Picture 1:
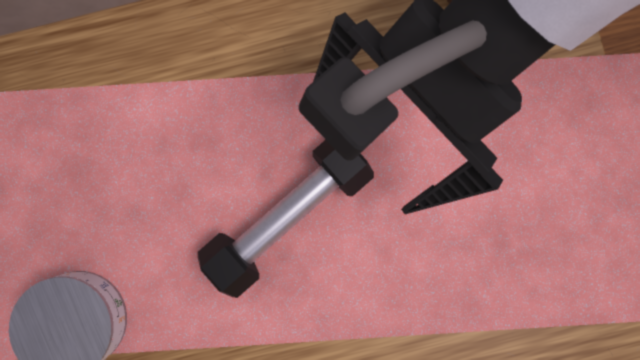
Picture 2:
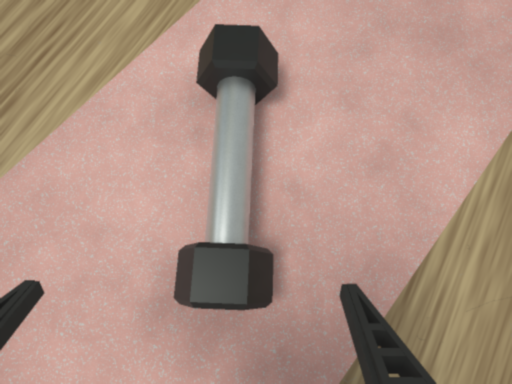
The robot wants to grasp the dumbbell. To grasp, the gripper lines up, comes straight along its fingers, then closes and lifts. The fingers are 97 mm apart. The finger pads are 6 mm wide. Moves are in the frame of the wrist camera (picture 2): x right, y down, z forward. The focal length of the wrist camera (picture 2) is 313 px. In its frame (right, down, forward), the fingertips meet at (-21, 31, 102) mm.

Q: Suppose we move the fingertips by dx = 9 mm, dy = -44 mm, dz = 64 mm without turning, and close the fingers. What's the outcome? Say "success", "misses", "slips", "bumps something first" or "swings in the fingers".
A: misses
